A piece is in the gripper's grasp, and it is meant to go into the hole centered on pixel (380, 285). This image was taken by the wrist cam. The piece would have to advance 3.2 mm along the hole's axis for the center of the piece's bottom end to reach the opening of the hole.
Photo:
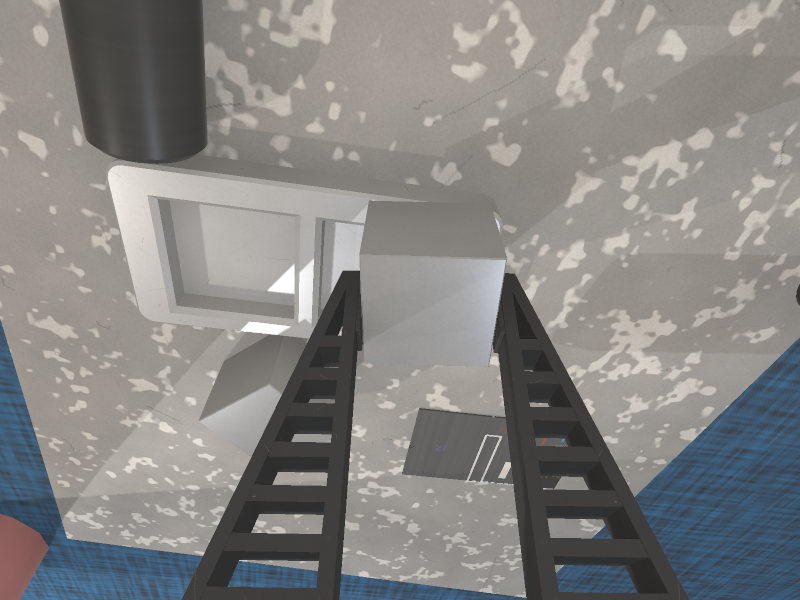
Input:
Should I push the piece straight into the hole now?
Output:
Not yet. Twist the piece 7° clockwise, as seen from its rear end. Move the piece 1.57 cm left and 1.50 cm away from the camera. Then slide it straight in.

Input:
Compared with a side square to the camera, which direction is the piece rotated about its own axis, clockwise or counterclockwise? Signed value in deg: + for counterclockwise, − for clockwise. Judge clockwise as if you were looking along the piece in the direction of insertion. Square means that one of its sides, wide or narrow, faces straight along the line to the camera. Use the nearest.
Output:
-5
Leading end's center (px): (426,254)
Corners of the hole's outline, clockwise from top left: (321,223), (453,240), (430,337), (316,325)
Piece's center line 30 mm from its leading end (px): (429,308)
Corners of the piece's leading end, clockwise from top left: (369,200), (490,203), (477,301), (371,299)
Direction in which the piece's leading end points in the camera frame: [0.02, -0.59, 0.81]
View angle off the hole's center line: 35°
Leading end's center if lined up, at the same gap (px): (380,290)
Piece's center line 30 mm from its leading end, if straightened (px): (430,310)
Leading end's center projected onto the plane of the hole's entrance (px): (426,249)
